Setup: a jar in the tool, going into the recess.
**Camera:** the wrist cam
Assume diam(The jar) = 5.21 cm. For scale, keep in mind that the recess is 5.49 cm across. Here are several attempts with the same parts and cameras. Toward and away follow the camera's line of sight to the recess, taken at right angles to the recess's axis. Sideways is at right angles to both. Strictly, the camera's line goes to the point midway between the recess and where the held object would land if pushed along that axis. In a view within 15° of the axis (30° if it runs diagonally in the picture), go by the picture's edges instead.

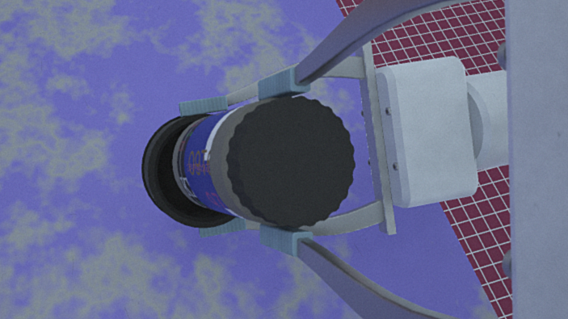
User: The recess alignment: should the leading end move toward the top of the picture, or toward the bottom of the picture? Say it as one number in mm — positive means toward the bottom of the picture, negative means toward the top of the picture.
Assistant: +5.4

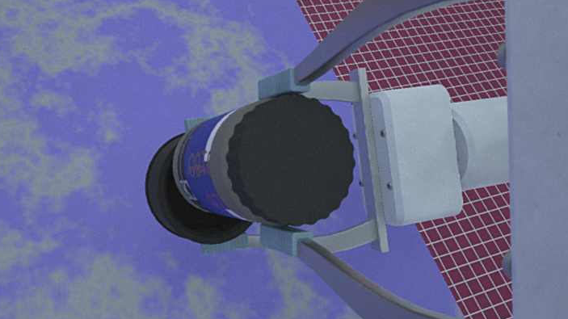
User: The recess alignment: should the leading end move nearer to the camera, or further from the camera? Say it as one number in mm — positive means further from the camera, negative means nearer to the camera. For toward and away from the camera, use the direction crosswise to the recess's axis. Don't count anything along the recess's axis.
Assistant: +2.0

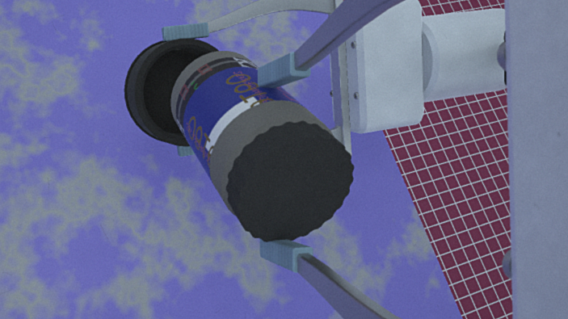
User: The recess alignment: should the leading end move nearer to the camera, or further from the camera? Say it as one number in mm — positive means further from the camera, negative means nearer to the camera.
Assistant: -4.4

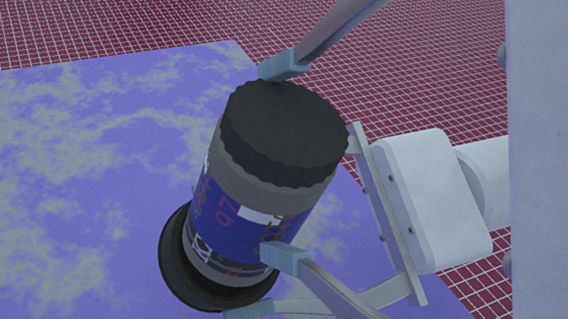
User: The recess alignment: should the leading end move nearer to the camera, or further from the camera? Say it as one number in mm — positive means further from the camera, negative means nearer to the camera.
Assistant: +3.2

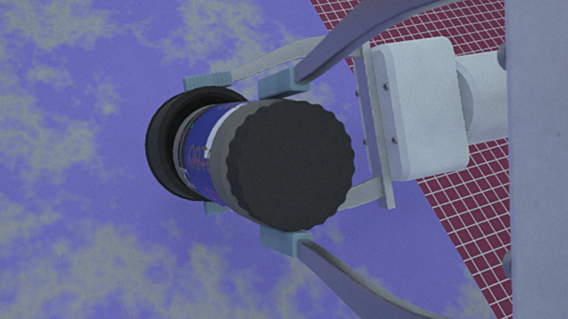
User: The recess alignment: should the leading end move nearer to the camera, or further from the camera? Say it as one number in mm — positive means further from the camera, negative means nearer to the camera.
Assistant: -0.2

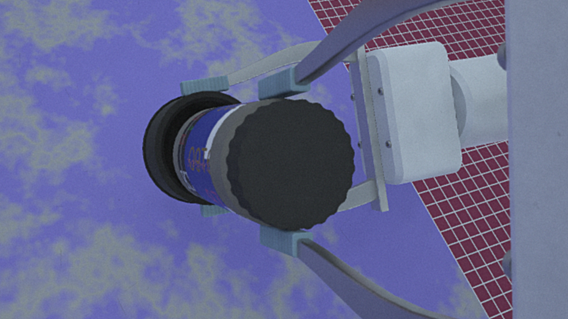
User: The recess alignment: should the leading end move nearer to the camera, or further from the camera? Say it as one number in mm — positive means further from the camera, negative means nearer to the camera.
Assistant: -1.0
